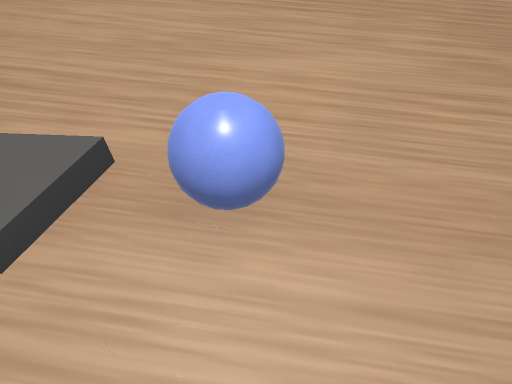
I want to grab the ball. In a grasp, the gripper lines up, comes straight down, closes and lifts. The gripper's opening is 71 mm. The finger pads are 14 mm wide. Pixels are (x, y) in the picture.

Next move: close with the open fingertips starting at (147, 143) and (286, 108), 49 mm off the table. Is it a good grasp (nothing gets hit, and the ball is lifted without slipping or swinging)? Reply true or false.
false
